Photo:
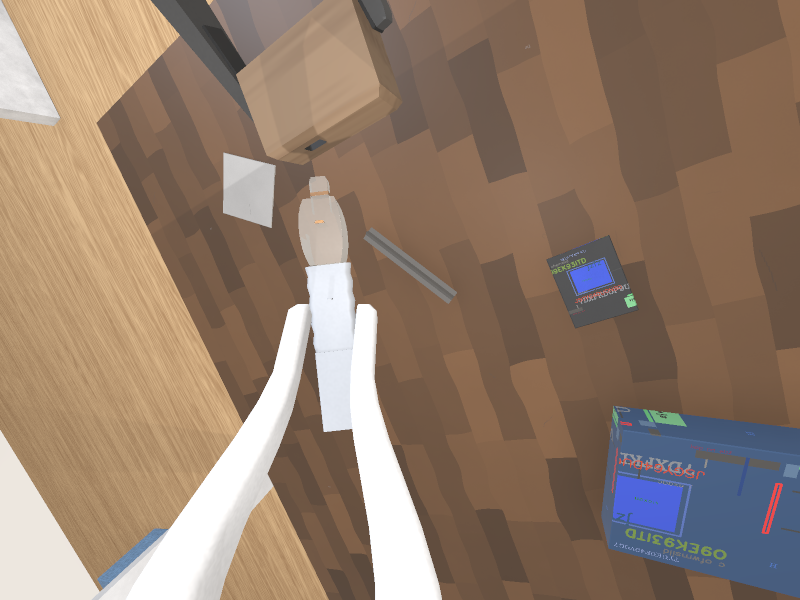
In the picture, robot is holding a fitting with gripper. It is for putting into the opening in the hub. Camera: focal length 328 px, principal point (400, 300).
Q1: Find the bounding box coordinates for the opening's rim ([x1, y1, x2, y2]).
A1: [303, 139, 327, 151]

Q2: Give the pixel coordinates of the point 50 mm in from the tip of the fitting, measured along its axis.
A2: (340, 378)

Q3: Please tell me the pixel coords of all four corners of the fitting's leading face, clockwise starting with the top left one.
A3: (310, 177), (324, 175), (326, 178), (312, 180)

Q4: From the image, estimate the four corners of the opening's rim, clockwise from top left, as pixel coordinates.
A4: (303, 149), (319, 139), (327, 141), (311, 151)

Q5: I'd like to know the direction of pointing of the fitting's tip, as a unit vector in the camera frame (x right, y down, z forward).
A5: [-0.11, -0.99, 0.01]

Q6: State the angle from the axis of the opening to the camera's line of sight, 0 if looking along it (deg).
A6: 68.3°

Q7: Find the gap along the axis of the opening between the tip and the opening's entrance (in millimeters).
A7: 6.9 mm

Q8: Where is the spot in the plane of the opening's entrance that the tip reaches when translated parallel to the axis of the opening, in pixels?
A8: (308, 150)

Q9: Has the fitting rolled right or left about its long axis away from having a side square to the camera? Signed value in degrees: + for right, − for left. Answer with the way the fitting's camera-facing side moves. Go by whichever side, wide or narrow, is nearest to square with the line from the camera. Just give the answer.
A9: -11.7

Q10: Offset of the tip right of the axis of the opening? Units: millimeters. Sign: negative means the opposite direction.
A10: -2.0

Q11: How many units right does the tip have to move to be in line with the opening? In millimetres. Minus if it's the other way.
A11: 2.0

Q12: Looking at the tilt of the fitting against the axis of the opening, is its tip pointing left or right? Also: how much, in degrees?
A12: right, 13.5°

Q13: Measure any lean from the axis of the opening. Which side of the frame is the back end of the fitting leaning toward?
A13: Left

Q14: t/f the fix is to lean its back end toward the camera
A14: false

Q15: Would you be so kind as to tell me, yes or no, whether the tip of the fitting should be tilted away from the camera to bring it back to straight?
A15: No

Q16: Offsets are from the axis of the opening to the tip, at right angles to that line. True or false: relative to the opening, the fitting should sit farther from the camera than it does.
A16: False

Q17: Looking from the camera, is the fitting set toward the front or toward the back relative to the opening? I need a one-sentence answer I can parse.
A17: It is set toward the back.

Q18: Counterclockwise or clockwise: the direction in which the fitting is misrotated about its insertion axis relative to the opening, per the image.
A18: clockwise

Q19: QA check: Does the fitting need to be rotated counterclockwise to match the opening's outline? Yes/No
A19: Yes

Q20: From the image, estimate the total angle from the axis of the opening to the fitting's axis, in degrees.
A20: 14.6°

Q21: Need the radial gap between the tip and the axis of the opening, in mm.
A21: 2.6 mm
